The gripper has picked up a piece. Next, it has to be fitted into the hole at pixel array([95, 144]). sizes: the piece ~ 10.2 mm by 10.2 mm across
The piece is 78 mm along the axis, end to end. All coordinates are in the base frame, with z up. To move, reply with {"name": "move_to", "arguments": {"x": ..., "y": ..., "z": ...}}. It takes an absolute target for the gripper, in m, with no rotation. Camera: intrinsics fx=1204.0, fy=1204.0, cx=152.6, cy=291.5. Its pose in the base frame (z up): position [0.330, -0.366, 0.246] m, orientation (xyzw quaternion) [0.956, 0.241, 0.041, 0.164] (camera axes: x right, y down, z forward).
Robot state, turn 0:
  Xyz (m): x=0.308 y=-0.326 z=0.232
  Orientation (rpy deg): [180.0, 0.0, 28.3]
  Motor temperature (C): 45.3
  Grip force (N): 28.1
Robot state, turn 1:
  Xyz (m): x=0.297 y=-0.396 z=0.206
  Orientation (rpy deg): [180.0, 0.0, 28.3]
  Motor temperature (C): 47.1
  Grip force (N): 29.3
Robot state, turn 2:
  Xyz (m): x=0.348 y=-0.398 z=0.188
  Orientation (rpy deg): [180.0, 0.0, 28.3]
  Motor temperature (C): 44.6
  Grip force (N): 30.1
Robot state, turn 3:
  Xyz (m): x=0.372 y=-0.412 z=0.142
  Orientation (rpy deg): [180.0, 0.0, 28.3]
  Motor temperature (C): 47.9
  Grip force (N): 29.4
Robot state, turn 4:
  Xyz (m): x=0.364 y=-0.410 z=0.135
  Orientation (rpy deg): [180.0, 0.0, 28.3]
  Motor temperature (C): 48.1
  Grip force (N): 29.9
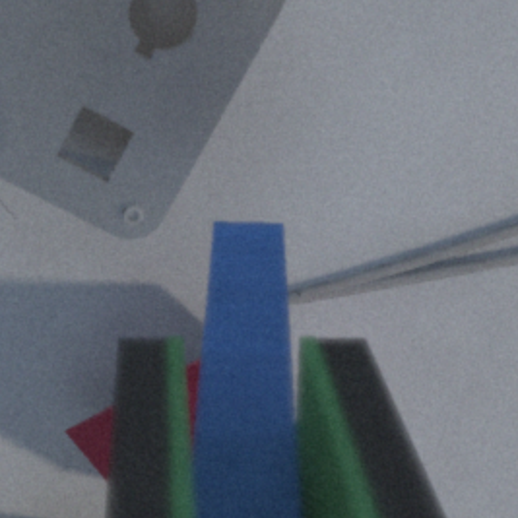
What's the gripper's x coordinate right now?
0.364 m
